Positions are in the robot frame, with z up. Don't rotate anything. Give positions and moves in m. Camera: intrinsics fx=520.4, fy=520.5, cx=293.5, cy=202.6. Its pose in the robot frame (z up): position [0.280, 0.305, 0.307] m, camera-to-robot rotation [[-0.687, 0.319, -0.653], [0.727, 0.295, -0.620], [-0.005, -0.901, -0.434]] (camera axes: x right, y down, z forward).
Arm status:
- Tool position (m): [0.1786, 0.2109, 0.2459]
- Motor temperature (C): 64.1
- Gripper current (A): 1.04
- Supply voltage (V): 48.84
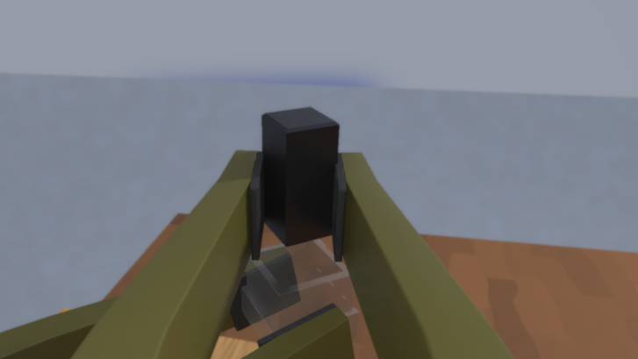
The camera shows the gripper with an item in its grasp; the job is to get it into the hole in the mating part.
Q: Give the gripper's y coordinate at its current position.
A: 0.2109
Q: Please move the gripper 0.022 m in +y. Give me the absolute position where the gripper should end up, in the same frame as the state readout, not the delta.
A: [0.1786, 0.2329, 0.2459]
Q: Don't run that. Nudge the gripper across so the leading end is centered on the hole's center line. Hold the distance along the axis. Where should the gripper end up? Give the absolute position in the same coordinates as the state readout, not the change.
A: [0.1789, 0.2117, 0.2459]
